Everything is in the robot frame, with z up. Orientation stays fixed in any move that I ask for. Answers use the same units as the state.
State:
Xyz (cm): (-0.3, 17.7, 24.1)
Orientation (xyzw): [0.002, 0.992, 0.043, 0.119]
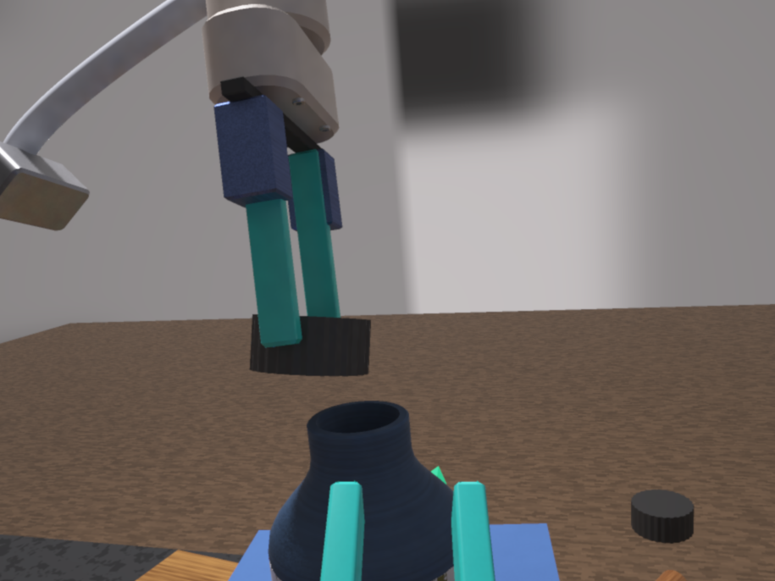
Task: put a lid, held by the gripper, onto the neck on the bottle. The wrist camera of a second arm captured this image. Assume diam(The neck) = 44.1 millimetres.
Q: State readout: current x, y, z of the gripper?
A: (-0.3, 17.7, 24.1)
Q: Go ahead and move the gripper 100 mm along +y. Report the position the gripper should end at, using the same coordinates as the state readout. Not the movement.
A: (-0.3, 27.7, 24.1)
